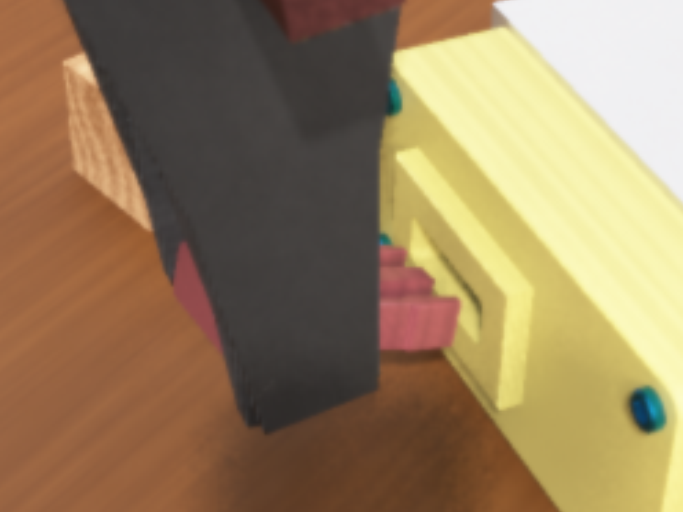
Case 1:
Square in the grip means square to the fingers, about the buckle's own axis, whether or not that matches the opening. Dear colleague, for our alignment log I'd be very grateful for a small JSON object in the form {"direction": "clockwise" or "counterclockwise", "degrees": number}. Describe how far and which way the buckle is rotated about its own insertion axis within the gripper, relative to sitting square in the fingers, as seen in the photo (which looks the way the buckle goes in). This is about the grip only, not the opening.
{"direction": "counterclockwise", "degrees": 11}

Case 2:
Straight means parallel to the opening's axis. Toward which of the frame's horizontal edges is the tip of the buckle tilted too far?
Toward the bottom edge

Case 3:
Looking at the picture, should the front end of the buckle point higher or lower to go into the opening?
higher

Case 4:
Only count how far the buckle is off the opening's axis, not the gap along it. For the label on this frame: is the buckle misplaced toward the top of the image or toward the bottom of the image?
Bottom

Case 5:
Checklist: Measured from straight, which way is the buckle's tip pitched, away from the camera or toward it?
The tip is pitched 9° away from the camera.

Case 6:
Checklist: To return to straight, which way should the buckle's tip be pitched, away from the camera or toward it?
The tip should be pitched 9° toward the camera.

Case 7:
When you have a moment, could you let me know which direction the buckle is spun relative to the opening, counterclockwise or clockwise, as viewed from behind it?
Counterclockwise

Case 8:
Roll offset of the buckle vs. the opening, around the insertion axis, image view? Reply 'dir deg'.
ccw 11

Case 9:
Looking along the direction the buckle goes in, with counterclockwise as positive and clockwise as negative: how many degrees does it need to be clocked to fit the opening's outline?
-11°
